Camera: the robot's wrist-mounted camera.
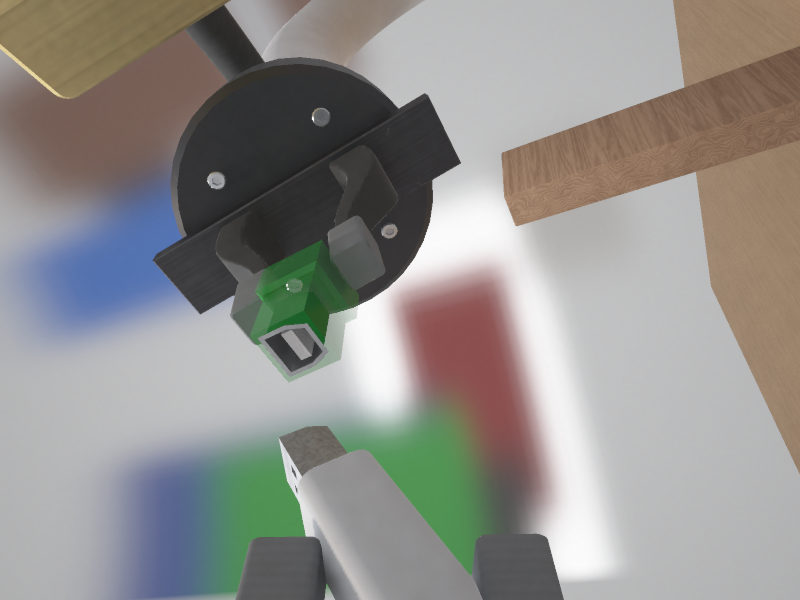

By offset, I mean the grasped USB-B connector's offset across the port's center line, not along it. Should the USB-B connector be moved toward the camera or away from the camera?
toward the camera
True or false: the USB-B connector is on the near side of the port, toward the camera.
False
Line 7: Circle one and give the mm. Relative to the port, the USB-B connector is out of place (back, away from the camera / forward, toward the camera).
Back, away from the camera, 2.4 mm
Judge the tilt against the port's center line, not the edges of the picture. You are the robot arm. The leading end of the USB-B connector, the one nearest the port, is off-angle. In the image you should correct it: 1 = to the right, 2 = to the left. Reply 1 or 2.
1
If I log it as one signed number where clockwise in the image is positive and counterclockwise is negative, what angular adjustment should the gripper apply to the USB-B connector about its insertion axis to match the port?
-26°
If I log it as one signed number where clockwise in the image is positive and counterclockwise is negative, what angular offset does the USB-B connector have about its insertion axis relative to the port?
26°
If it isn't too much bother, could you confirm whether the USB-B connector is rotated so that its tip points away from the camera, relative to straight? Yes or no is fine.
Yes
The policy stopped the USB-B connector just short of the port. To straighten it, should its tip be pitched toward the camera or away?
Its tip should be pitched toward the camera.
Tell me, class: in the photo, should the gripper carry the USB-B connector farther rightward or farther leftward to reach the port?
It should carry it farther leftward.
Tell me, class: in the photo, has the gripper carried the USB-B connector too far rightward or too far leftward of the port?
It has carried it too far rightward.
